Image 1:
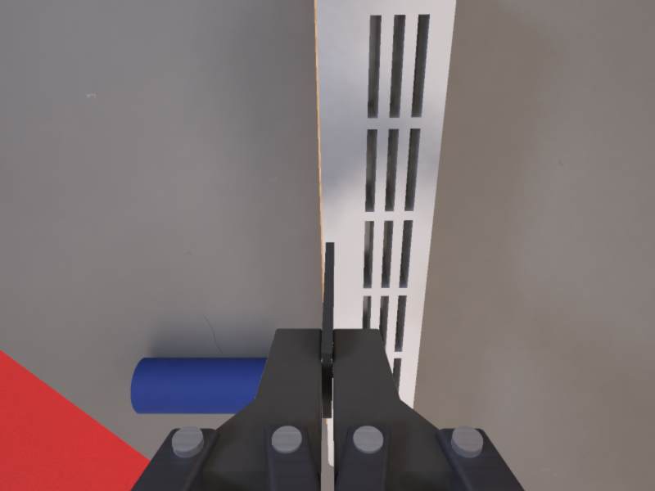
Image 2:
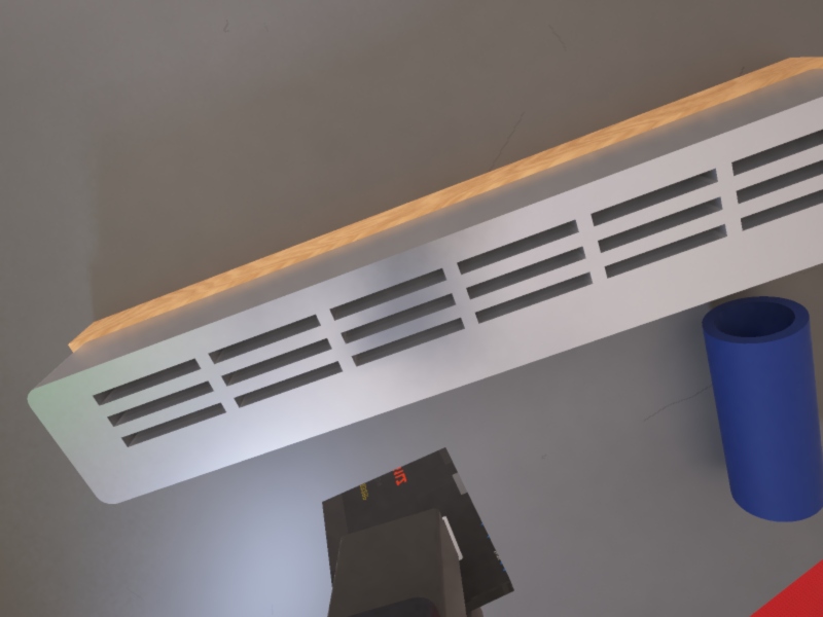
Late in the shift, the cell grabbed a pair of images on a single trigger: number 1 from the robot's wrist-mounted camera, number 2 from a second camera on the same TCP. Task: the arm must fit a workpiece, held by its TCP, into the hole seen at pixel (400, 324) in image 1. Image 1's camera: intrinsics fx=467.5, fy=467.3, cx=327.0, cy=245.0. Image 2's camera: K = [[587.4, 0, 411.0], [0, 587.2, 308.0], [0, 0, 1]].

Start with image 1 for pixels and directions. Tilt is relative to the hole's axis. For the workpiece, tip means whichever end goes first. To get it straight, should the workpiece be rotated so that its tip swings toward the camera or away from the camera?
Away from the camera
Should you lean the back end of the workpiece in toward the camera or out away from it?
toward
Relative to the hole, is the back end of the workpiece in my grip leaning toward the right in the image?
No
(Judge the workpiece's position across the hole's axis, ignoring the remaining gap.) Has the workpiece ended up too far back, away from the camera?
No
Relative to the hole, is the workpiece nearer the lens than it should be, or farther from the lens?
Nearer
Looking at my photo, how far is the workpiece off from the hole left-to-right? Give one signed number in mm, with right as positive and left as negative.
-18.6 mm
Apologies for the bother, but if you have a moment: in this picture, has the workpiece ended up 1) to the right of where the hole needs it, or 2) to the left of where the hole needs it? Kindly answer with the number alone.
2
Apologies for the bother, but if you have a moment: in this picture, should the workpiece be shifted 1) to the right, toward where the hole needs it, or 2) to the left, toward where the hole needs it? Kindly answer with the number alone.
1
